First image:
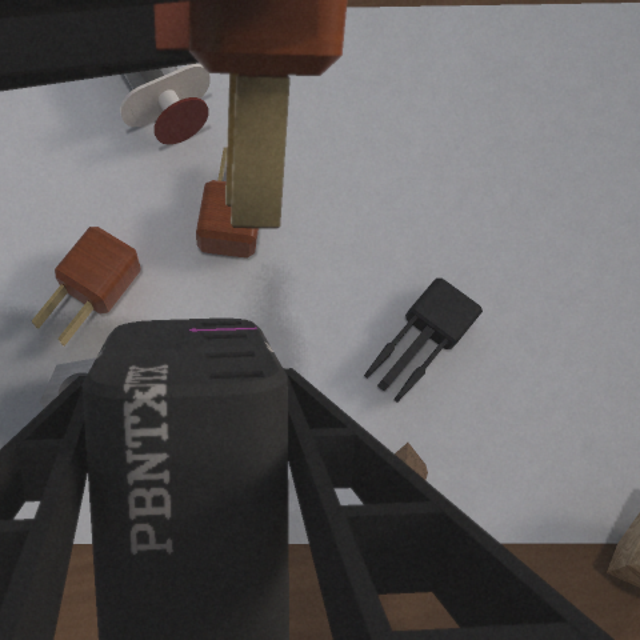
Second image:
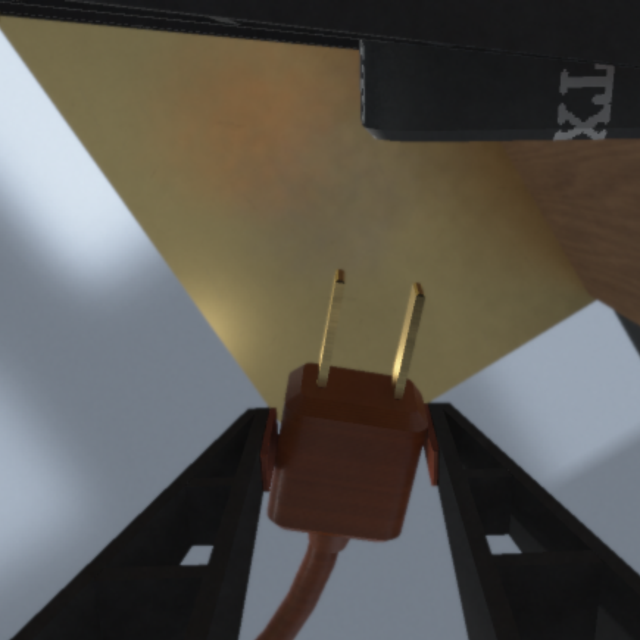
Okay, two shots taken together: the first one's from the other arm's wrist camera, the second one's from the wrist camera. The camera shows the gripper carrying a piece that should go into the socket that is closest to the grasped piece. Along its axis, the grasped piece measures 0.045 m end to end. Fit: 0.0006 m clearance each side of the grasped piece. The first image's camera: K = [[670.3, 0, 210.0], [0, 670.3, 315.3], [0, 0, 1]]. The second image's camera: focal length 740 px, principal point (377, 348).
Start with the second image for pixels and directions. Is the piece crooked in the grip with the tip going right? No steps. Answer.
yes
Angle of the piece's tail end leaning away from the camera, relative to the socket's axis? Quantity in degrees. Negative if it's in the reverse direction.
2
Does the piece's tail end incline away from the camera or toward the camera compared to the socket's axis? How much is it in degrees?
2° away
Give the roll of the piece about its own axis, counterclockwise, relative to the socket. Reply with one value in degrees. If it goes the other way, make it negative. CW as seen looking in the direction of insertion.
0
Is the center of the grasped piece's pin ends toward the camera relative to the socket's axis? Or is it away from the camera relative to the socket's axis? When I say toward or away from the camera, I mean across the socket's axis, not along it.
away
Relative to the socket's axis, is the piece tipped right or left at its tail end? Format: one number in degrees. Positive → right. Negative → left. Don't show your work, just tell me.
-12
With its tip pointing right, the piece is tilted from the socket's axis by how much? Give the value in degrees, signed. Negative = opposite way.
12
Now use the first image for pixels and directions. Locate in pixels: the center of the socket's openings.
(232, 364)
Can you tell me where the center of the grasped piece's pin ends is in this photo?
(250, 216)
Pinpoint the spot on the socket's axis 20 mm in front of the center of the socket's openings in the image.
(229, 237)
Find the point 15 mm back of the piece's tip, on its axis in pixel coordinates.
(256, 102)
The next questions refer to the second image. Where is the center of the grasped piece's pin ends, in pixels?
(380, 281)
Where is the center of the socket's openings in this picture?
(443, 127)
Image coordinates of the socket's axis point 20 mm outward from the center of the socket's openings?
(440, 262)
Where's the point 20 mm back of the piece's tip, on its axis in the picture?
(357, 392)
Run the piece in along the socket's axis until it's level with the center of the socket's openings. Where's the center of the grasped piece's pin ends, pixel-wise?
(378, 127)
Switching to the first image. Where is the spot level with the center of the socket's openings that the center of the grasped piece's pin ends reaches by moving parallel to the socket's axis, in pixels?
(253, 379)
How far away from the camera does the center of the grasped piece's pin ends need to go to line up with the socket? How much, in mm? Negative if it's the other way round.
9
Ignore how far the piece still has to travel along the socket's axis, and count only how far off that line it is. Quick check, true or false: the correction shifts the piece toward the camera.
False
